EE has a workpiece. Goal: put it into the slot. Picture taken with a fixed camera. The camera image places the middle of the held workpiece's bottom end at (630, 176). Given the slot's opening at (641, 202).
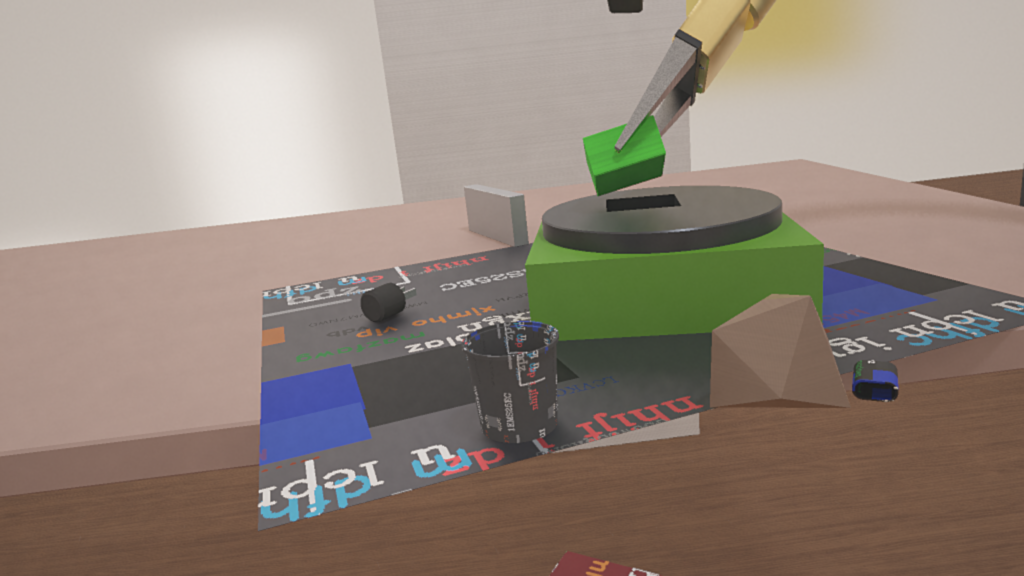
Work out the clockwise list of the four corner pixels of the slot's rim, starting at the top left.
(605, 199), (674, 193), (681, 206), (606, 212)
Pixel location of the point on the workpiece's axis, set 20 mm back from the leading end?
(622, 153)
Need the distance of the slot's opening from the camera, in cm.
58.3 cm
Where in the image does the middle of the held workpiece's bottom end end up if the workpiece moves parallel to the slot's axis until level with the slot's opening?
(631, 206)
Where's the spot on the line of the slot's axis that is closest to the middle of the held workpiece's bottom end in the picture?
(640, 173)
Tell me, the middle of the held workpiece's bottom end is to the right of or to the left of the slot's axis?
left
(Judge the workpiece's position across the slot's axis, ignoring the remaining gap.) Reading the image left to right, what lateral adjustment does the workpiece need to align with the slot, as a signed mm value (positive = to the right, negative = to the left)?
+7.9 mm
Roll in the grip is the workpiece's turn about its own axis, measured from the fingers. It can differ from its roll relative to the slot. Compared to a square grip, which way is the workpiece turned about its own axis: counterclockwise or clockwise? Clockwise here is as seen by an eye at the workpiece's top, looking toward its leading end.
counterclockwise
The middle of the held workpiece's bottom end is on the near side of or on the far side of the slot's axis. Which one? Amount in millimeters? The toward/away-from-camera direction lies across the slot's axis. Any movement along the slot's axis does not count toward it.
Can't tell exactly from this view: probably between 16.0 mm to the near side and 2.0 mm to the far side. A closer look or another angle would help.
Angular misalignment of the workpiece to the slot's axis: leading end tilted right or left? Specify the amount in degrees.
14.3° right
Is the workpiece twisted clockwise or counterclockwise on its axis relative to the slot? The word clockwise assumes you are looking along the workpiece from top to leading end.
counterclockwise
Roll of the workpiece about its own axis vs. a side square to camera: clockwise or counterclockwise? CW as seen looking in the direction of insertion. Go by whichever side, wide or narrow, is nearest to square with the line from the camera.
counterclockwise
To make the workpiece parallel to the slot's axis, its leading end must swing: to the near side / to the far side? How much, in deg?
25.6° to the far side
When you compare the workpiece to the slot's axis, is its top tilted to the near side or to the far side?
far side
